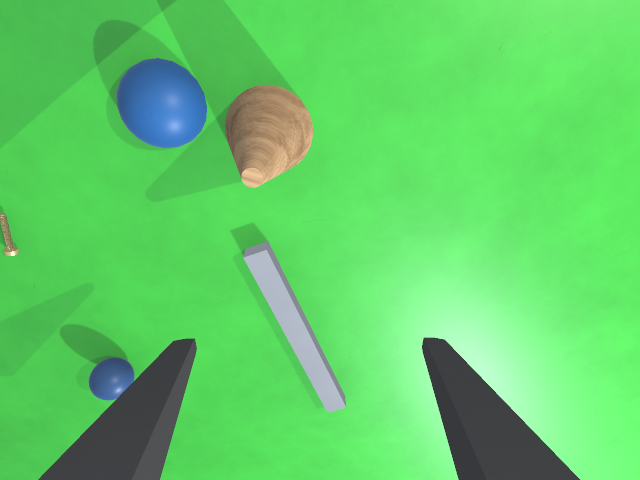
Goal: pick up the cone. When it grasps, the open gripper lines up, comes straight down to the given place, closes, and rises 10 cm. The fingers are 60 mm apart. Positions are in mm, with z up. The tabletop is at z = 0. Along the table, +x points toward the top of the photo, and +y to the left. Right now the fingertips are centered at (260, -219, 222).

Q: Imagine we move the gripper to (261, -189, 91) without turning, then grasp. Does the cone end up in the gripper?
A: Yes.
